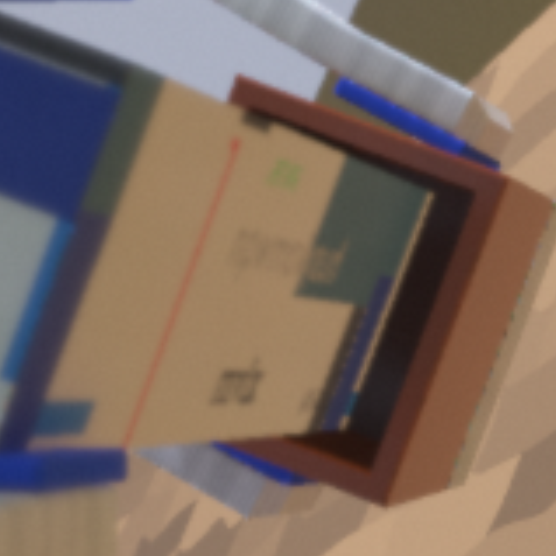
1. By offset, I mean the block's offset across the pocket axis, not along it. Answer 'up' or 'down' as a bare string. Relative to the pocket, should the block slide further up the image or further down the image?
down
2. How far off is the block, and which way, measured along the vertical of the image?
1.0 mm toward the top
